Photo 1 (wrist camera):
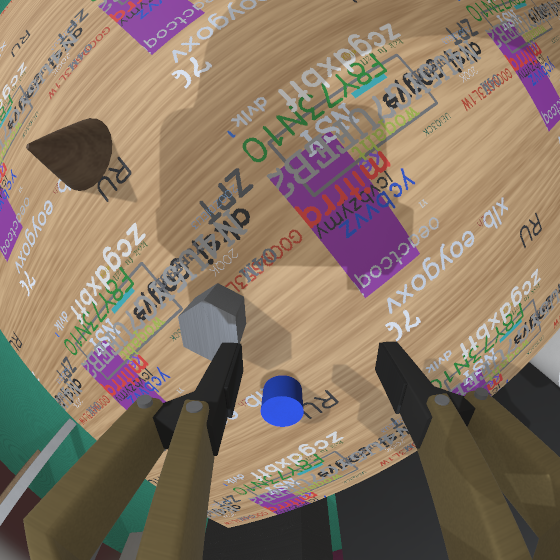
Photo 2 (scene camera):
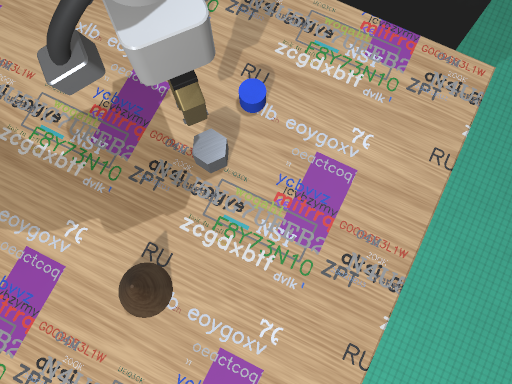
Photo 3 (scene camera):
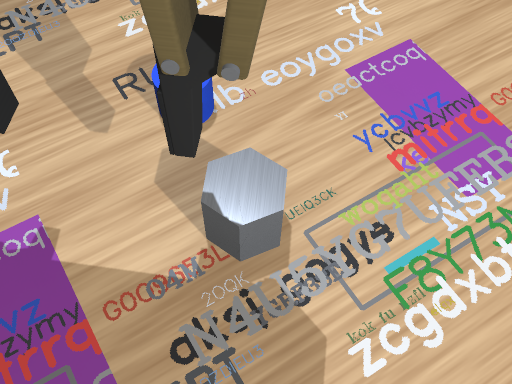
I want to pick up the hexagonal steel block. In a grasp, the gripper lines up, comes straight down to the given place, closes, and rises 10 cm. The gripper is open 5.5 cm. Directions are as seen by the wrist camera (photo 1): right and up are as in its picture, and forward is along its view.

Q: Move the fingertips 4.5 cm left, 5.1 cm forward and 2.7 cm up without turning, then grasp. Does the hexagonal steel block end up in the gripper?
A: No.

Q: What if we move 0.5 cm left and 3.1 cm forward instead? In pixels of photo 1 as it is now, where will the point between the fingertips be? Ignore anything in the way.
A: (294, 341)

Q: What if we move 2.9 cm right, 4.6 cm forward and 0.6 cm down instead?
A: (351, 344)

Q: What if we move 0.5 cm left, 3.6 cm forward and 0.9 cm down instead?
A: (293, 355)

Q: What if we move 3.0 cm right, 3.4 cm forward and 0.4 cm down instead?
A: (359, 346)

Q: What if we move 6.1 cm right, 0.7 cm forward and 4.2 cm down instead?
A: (426, 424)

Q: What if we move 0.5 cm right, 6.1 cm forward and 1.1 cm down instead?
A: (307, 348)

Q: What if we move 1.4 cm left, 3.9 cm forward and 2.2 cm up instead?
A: (276, 296)
